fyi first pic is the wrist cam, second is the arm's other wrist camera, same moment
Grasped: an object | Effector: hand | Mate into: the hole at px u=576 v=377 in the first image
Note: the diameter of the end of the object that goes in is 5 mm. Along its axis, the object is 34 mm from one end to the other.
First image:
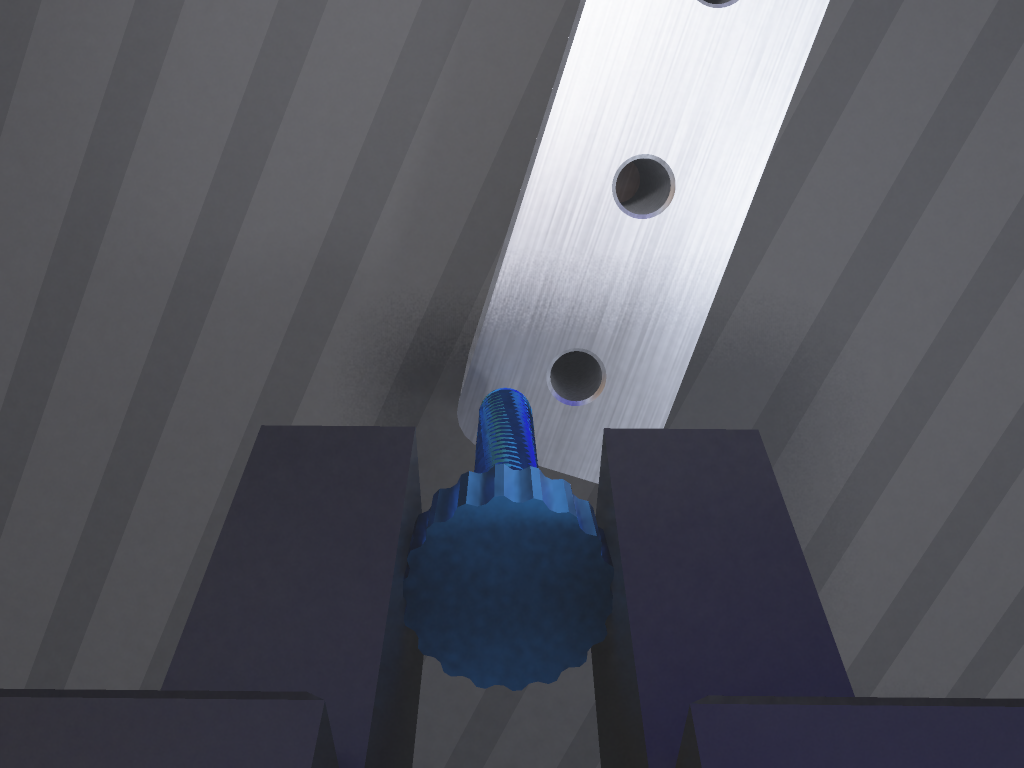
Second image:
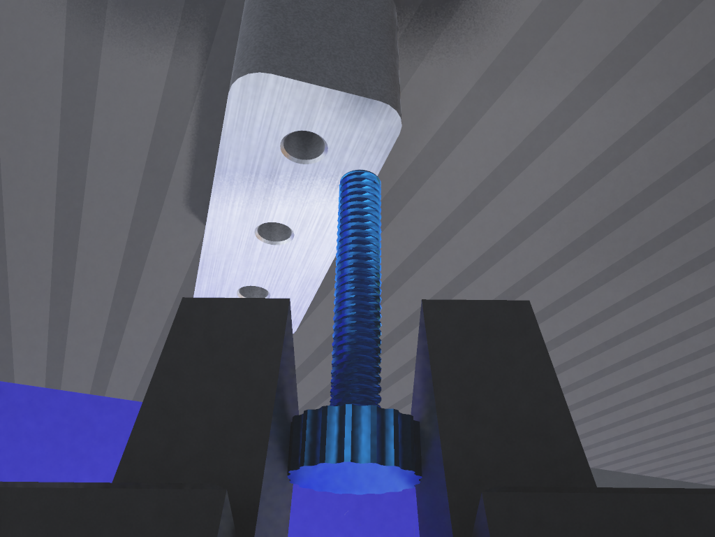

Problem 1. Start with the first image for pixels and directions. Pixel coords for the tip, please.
[505, 411]
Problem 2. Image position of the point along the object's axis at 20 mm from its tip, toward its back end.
[506, 496]
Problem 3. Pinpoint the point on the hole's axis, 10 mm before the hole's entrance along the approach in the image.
[584, 405]
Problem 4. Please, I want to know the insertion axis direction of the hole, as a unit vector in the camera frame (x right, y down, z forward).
[0.01, -0.26, 0.97]
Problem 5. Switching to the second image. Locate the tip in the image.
[360, 182]
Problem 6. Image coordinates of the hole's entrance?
[304, 147]
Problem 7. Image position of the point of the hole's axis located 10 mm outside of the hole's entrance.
[299, 210]
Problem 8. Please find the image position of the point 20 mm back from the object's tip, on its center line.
[357, 335]
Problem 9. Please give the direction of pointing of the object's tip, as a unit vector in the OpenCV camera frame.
[0.02, -0.84, 0.54]
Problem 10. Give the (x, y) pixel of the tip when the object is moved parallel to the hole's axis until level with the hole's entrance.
[360, 139]
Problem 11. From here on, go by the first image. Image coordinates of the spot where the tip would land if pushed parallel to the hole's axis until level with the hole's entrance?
[505, 391]
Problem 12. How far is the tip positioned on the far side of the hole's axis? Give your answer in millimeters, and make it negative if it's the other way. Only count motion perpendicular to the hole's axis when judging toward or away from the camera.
0.6
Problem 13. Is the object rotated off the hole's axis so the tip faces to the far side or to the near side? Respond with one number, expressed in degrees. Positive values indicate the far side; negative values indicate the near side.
-0.4
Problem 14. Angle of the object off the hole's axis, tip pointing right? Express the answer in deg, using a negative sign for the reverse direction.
-0.7
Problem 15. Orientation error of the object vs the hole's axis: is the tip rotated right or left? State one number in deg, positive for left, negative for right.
0.7
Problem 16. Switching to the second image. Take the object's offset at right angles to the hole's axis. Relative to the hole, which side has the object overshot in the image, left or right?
Right
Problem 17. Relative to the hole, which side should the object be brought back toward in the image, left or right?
Left
